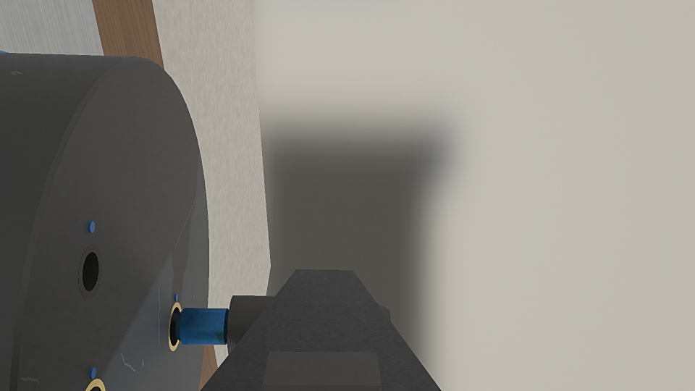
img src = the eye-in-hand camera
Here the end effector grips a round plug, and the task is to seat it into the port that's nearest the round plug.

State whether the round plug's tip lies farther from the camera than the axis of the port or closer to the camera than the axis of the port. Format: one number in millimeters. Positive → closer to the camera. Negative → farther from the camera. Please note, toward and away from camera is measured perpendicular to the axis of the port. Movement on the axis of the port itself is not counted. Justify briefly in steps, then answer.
Leading end at (178,325), port at (175,326)
Gap along the axis ≈ 1.1 mm
Pushed straight in, it lands at (174,325)
Its miss has a component of 0.8 px closer to the camera
Scale that way ≈ 1.02 px/mm
Offset = 0.8 / 1.02 = 0.8 mm
=> +0.8

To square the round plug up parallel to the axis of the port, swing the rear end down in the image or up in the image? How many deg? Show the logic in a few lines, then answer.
Leading end at (178,325)
10 mm back along its center line: (216,326)
If it were straight, that would be at (216,327)
The difference has a component of 0.7 px up in the image
At about 3.89 px/mm, that's 0.7 / 3.89 = 0.2 mm
Its rear end leans asin(0.2 / 10) = 1° that way, so its leading end points down in the image
=> 1 degree down

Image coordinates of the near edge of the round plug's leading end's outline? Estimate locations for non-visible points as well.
(175,325)

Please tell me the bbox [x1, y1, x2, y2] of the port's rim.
[169, 307, 180, 346]

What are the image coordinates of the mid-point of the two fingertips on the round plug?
(323,318)

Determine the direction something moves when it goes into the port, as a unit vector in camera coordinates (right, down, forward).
[-1.00, -0.03, 0.00]

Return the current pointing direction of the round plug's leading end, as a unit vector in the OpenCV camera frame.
[-1.00, -0.02, -0.04]

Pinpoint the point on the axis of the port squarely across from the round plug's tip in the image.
(179,326)

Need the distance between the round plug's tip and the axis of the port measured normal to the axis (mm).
0.8
